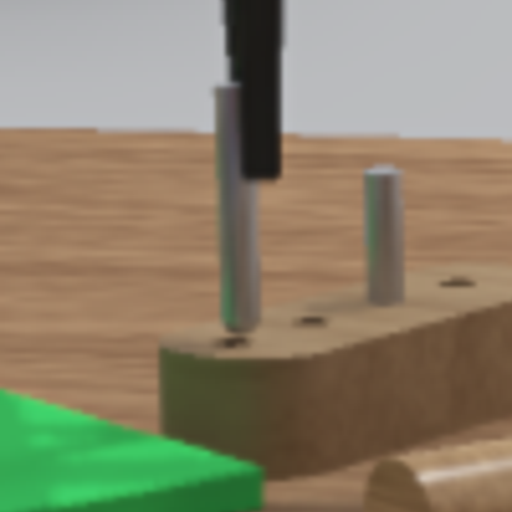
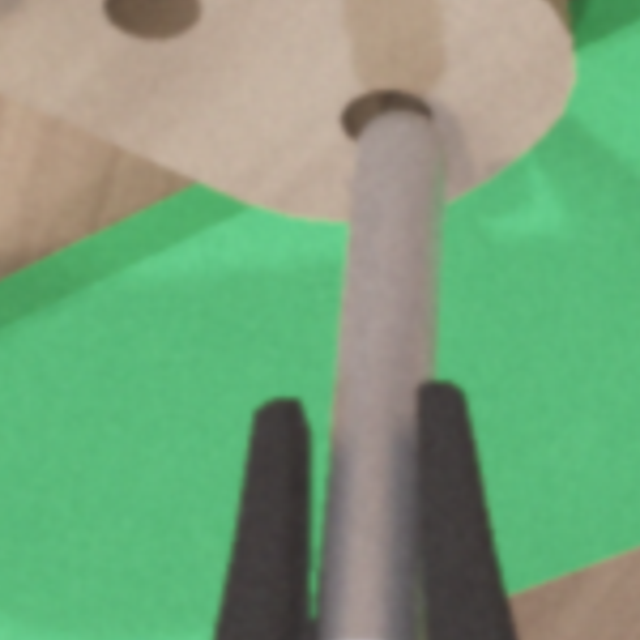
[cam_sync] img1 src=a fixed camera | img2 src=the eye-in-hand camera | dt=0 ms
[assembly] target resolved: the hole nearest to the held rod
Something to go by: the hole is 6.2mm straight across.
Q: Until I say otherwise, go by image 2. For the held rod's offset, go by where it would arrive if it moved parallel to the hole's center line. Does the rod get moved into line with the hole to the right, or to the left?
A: left

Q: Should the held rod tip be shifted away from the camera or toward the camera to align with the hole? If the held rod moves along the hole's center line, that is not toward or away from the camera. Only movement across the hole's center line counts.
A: Away

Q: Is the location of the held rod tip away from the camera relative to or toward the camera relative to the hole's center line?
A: Toward

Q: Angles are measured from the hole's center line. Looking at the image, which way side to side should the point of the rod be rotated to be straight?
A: Left

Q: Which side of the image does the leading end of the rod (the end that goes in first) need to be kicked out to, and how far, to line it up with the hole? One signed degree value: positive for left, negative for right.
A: 4°

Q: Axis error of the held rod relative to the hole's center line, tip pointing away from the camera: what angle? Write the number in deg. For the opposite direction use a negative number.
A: 0

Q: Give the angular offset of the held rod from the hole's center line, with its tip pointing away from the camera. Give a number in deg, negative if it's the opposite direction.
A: 0
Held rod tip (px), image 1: (241, 335)
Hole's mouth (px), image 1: (232, 342)
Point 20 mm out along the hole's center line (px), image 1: (229, 208)
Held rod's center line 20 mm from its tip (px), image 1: (237, 199)
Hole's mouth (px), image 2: (386, 119)
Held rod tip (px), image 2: (403, 121)
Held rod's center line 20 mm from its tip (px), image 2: (384, 391)
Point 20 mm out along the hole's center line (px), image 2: (391, 383)
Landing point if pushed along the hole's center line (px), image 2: (403, 105)
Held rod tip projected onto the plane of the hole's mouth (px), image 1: (241, 344)
